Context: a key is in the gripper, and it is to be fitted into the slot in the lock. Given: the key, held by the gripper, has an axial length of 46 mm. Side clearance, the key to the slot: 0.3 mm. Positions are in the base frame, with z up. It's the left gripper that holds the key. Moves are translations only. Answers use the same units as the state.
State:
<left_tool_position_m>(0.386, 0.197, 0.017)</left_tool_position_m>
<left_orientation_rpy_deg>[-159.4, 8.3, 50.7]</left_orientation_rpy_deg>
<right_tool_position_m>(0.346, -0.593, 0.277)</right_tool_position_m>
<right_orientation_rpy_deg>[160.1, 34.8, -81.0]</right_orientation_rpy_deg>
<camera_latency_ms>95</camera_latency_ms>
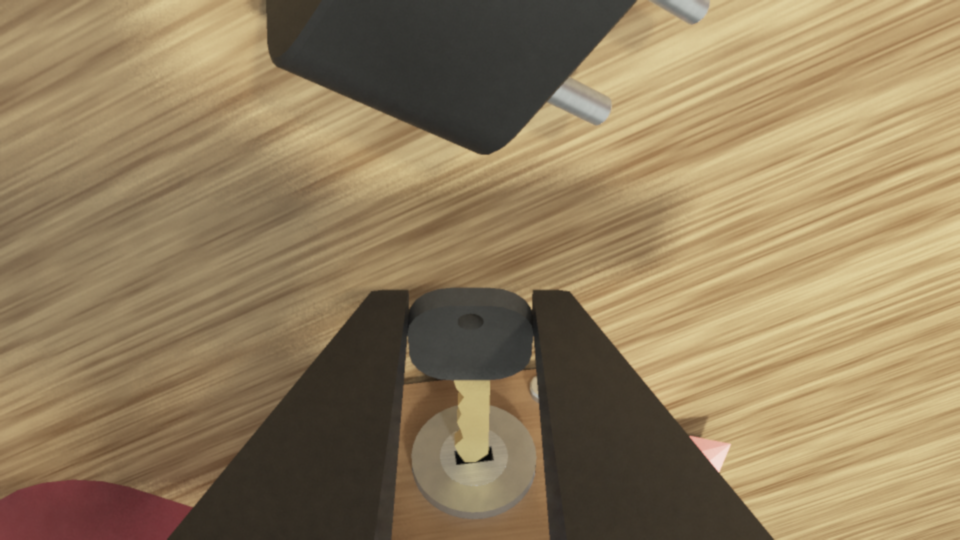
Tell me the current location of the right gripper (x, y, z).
(0.346, -0.593, 0.277)
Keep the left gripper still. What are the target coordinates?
(0.386, 0.197, 0.017)
